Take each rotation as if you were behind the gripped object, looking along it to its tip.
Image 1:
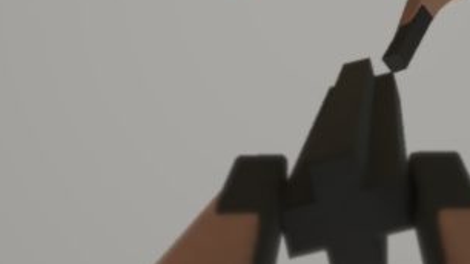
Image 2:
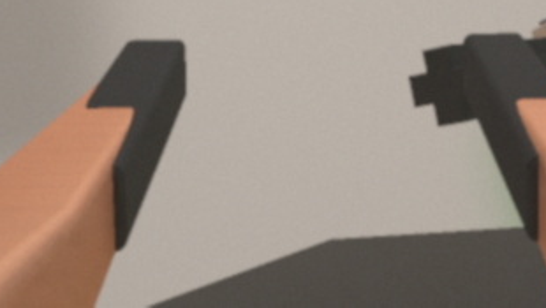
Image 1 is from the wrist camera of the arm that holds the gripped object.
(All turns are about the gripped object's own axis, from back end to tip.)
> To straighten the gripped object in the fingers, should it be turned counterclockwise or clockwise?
Clockwise

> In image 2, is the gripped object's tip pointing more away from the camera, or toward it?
Toward

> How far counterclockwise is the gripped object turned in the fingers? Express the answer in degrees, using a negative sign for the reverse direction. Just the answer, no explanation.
+14
